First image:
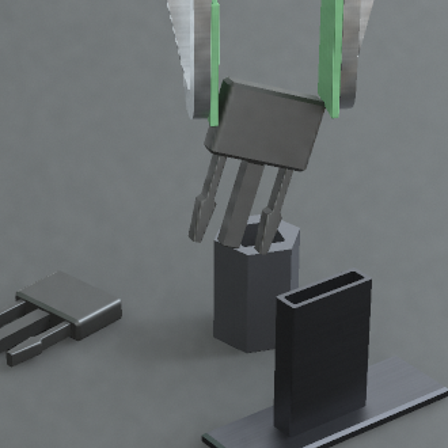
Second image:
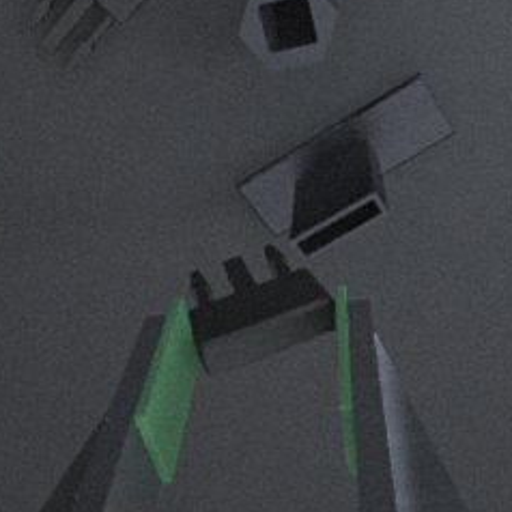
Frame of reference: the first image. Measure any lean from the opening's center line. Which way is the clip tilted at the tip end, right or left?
Left
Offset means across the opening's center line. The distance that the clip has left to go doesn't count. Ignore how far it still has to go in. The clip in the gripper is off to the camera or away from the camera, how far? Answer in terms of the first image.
To the camera, 6 mm.
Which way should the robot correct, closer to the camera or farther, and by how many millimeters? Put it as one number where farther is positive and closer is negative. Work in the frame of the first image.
+6 mm
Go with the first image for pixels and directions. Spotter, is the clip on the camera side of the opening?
Yes
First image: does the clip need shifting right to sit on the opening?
yes
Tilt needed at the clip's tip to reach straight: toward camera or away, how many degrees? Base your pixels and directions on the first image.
Away, 13.5°
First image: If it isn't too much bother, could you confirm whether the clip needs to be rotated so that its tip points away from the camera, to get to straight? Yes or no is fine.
Yes
